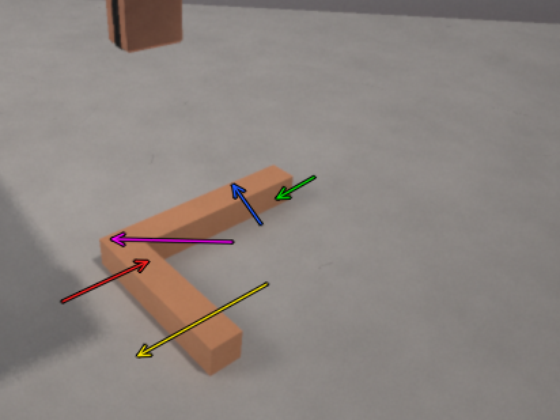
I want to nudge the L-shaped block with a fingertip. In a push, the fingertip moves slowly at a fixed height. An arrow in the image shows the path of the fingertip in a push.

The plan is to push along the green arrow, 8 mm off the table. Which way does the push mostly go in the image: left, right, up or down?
left

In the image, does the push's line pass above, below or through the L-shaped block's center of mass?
Through it

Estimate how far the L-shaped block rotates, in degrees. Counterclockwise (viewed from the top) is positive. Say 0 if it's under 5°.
0
